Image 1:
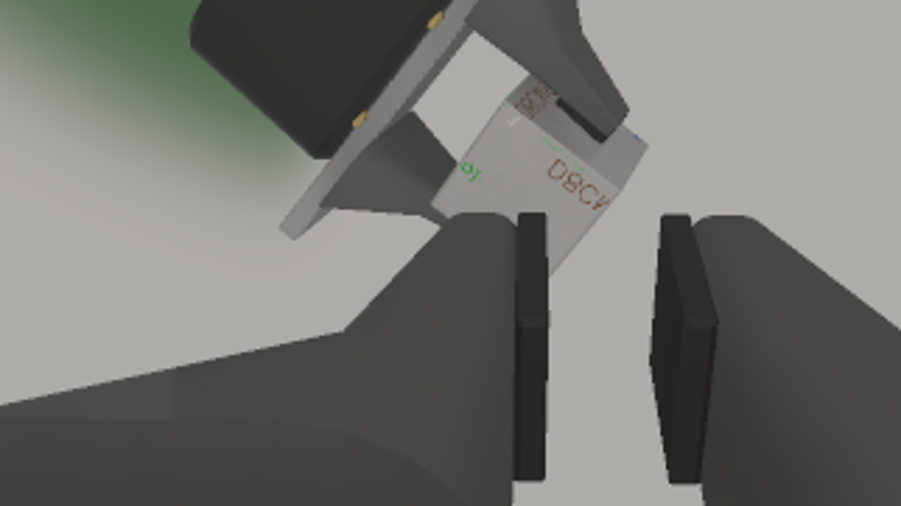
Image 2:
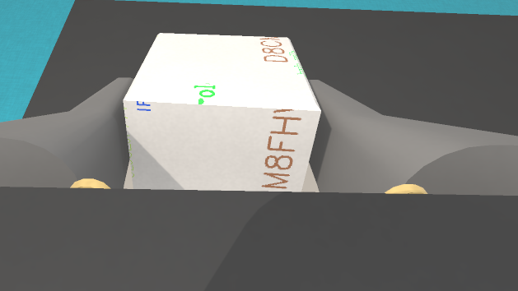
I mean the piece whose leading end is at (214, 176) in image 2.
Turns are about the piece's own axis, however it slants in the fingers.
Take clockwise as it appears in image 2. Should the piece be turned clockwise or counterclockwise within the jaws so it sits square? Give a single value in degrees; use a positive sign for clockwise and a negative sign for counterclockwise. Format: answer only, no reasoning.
-5
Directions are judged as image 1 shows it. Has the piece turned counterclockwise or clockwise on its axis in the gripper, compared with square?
Counterclockwise
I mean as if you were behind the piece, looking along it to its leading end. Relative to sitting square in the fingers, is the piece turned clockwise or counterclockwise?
Clockwise
